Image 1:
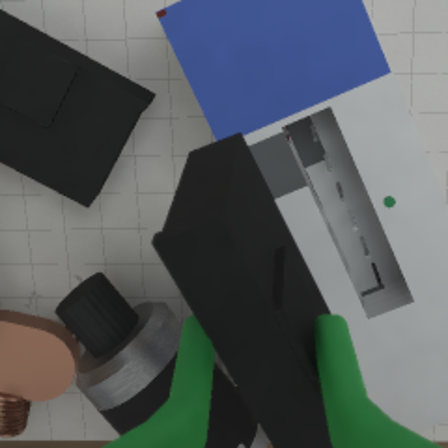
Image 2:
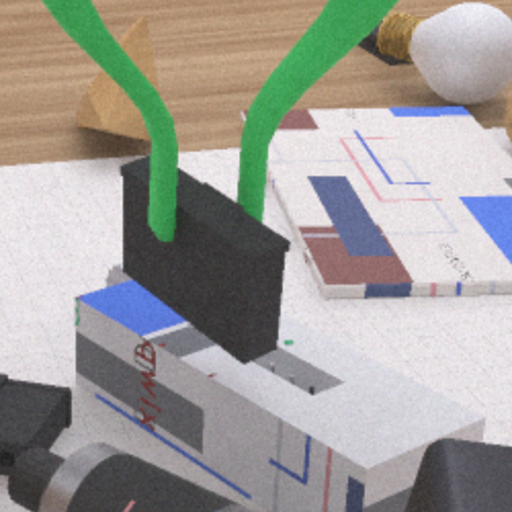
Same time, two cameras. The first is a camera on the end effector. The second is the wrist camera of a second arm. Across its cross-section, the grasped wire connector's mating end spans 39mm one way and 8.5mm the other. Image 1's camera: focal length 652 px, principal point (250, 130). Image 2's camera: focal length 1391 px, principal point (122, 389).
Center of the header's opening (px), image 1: (350, 217)
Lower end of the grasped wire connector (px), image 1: (268, 243)
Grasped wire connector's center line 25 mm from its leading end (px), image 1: (258, 357)
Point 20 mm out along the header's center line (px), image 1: (366, 268)
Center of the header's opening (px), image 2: (262, 352)
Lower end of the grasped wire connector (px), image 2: (197, 310)
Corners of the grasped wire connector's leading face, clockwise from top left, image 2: (123, 273), (155, 260), (277, 350), (243, 366)
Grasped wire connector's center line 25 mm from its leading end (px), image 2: (201, 203)
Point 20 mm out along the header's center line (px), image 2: (267, 263)
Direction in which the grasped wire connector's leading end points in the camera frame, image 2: [0.00, 0.78, 0.63]
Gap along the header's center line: 11.1 mm
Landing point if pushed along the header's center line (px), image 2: (195, 359)
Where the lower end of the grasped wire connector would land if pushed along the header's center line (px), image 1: (268, 217)
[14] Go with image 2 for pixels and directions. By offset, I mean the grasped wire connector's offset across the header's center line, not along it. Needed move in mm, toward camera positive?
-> -4.4 mm
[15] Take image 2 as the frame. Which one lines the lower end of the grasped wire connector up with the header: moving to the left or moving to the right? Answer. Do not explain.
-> Right
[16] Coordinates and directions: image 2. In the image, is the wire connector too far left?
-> Yes
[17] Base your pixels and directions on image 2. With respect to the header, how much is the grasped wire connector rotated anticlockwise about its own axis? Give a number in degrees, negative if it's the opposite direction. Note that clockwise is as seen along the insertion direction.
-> 0
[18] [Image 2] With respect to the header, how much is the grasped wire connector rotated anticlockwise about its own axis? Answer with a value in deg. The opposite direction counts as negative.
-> 0
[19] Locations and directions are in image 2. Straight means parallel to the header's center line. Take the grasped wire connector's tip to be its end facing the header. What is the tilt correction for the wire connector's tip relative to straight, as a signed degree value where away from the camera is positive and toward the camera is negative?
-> -10°
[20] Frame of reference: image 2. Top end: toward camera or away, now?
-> toward
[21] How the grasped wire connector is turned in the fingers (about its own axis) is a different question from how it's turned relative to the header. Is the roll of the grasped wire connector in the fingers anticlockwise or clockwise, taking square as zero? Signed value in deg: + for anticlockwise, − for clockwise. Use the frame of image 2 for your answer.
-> +24
